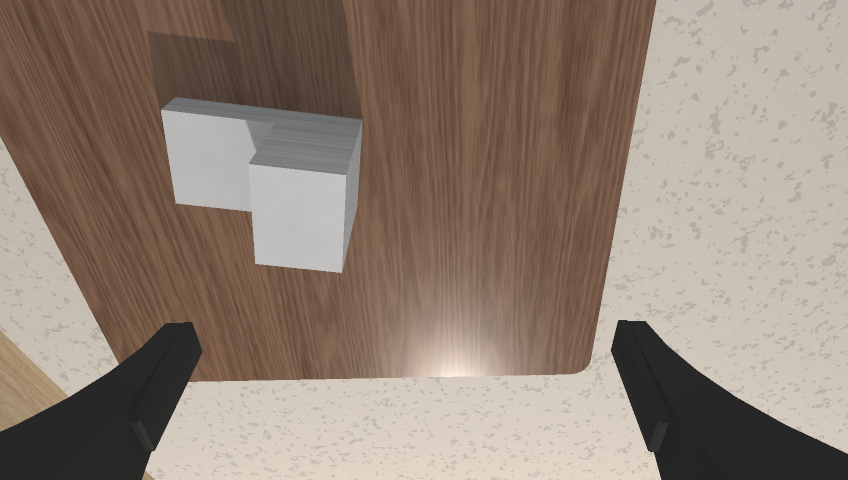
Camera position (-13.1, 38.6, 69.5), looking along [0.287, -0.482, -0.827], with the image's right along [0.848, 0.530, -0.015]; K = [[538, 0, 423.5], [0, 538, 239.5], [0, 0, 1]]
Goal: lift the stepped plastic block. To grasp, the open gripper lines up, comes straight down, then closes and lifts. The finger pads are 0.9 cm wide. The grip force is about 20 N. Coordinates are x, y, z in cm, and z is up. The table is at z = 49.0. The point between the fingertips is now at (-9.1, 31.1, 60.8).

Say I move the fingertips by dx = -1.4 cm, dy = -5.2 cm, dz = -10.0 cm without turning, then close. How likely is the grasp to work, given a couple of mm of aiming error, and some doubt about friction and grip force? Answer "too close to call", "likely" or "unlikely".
likely

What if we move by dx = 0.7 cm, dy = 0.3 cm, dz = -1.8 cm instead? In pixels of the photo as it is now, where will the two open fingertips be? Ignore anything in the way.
(253, 288) and (620, 286)

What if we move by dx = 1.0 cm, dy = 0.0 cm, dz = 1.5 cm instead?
(219, 408) and (672, 408)

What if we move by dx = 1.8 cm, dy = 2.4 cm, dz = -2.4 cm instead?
(333, 236) and (707, 233)
